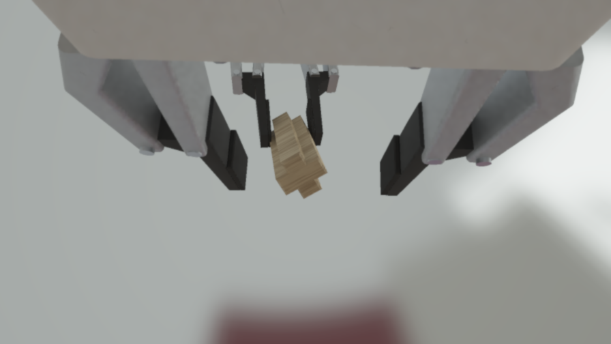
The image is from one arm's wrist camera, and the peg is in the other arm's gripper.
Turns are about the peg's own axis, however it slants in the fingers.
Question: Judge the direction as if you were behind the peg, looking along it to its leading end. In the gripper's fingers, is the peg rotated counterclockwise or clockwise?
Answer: clockwise
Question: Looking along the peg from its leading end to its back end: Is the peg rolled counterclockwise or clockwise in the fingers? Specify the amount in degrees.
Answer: 29° counterclockwise
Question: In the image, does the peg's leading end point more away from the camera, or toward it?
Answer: toward
